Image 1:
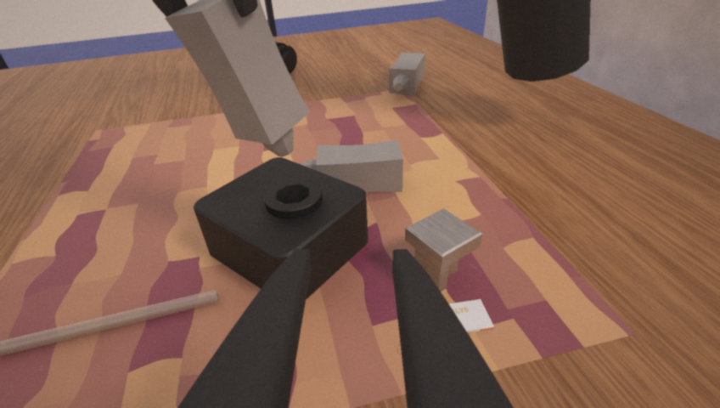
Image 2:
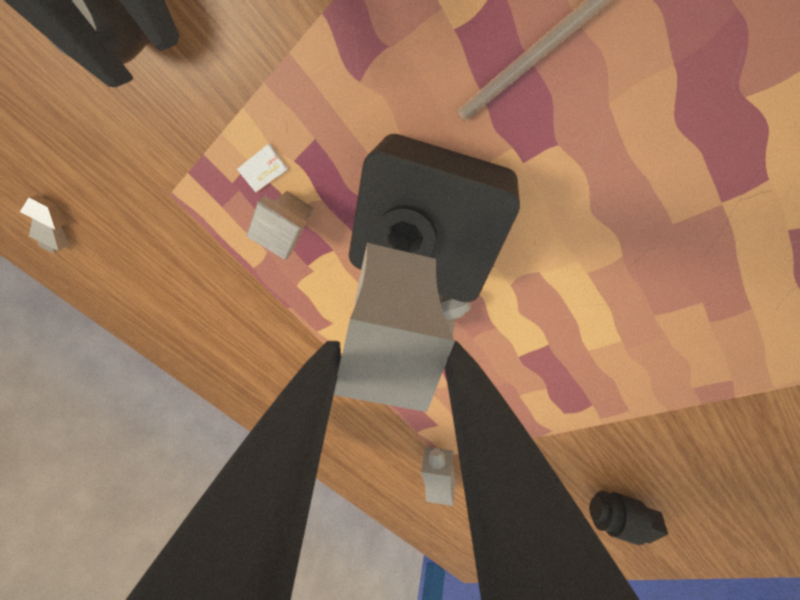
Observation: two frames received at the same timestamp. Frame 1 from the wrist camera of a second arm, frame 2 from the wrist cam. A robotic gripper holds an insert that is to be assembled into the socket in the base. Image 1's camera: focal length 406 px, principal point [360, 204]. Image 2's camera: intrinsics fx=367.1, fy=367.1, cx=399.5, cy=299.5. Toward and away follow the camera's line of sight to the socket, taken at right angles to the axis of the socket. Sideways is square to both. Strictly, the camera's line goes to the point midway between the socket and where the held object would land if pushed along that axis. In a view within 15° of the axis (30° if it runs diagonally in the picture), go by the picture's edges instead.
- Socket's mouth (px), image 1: [292, 193]
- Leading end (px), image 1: [285, 151]
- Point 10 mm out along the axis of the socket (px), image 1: [290, 179]
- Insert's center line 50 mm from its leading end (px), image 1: [244, 71]
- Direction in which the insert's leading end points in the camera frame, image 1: [0.30, 0.74, 0.61]
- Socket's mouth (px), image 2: [404, 238]
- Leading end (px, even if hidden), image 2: [394, 265]
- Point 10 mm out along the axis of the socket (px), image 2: [401, 246]
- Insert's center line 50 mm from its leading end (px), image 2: [393, 314]
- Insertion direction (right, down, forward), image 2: [0.21, -0.60, 0.77]
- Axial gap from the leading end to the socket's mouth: 29 mm
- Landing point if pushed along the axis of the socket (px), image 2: [405, 240]
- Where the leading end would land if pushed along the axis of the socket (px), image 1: [292, 192]

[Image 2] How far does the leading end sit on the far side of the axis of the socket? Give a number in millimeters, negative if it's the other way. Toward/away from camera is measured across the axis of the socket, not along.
1

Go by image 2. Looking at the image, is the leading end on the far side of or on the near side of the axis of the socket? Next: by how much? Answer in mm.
Far side, 1 mm

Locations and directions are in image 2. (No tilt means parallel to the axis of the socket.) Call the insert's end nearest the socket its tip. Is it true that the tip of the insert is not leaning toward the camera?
Yes

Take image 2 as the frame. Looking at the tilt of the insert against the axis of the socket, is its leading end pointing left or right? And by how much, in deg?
Left, 8°

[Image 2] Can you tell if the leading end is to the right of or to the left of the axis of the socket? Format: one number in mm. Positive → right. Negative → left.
1

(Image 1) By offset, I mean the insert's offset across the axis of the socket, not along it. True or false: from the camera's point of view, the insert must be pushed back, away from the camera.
False

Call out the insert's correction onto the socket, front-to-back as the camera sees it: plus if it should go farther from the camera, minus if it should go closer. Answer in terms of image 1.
-1 mm
